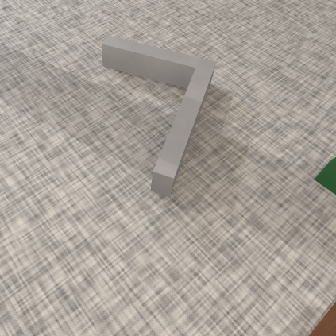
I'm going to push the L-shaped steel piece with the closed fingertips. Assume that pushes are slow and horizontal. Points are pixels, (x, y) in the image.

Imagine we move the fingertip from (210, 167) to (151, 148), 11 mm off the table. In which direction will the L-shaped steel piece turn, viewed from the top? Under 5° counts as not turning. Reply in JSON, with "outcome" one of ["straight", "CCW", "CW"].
{"outcome": "CW"}
